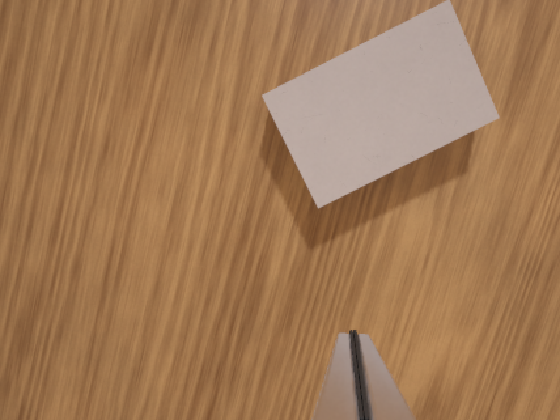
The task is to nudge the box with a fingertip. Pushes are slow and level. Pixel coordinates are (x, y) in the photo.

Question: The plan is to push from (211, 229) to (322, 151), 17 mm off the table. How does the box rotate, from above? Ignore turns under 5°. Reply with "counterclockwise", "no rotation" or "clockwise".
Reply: no rotation
